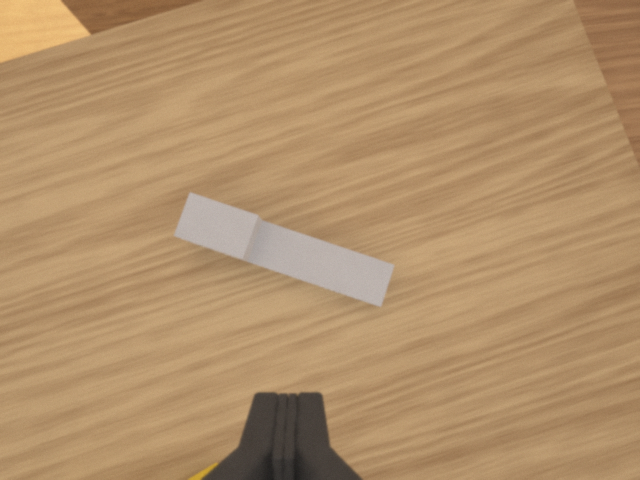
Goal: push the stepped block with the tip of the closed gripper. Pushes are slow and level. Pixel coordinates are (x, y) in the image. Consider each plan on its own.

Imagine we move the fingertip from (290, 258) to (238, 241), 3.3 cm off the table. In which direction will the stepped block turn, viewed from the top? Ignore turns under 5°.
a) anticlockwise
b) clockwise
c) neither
c

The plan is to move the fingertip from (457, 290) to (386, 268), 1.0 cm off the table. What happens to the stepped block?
It slides along with almost no turn.

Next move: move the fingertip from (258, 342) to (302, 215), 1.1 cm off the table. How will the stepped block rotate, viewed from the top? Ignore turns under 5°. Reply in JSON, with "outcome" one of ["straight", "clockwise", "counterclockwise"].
{"outcome": "counterclockwise"}
